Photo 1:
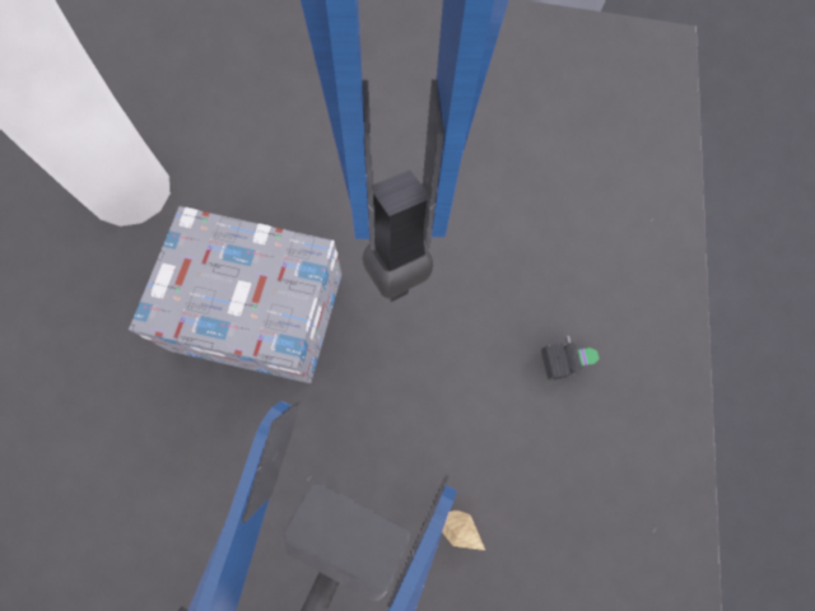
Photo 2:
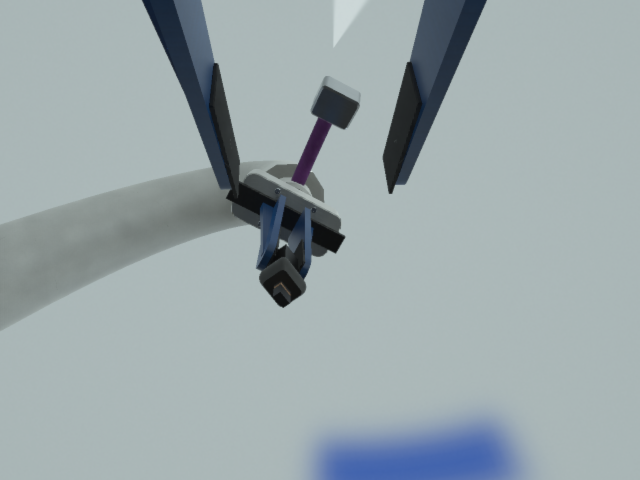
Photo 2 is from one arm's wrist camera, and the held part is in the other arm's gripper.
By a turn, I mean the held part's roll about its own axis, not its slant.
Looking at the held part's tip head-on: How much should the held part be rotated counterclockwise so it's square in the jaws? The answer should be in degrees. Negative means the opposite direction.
26.7

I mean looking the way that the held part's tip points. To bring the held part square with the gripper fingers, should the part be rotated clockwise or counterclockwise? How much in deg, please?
26.7° clockwise
